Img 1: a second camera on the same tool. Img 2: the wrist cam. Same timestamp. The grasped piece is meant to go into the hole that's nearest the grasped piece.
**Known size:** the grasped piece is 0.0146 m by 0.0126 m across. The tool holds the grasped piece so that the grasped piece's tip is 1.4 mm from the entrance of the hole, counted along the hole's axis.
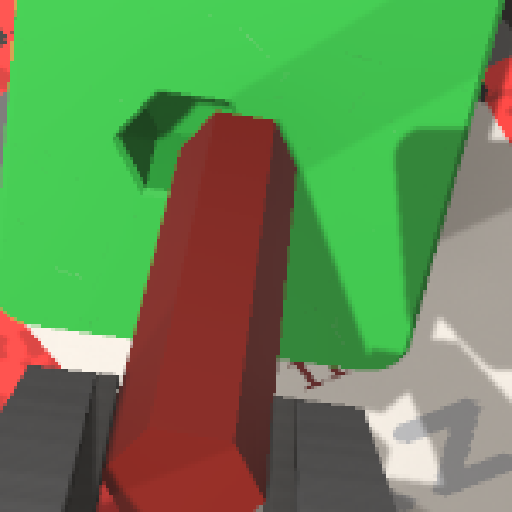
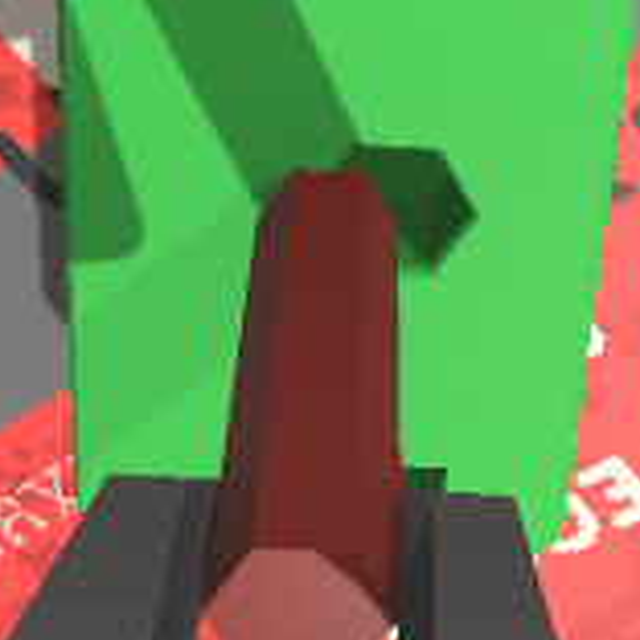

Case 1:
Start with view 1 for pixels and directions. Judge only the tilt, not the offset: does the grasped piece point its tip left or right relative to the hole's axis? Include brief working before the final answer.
Tip at (238, 158)
30 mm back along its center line: (207, 336)
If it were straight, that would be at (220, 338)
The difference has a component of 13.0 px left
At about 9.98 px/mm, that's 13.0 / 9.98 = 1.3 mm
Its back end leans asin(1.3 / 30) = 2° that way, so its tip points right
Answer: right

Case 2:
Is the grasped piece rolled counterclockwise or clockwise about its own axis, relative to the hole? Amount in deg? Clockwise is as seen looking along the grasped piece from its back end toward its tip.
0°

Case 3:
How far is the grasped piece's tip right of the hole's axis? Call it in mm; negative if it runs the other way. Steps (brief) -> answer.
Tip at (238, 158), hole at (185, 148)
Gap along the axis ≈ 1.4 mm
Pushed straight in, it lands at (239, 151)
Its miss has a component of 53.2 px right
Scale that way ≈ 8.02 px/mm
Offset = 53.2 / 8.02 = 6.6 mm
Answer: 6.6

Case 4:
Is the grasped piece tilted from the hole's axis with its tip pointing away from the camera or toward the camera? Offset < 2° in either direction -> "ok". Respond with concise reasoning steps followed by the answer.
If it were straight, the grasped piece would be seen about 36° from end-on
It's seen about 36° from end-on
Its back end leans 36 - 36 = 0°
Answer: ok
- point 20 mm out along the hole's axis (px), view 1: (167, 258)
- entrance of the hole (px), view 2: (392, 211)
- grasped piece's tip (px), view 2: (327, 221)
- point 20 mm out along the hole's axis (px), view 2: (383, 338)
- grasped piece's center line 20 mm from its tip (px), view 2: (318, 353)
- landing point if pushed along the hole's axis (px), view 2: (328, 213)
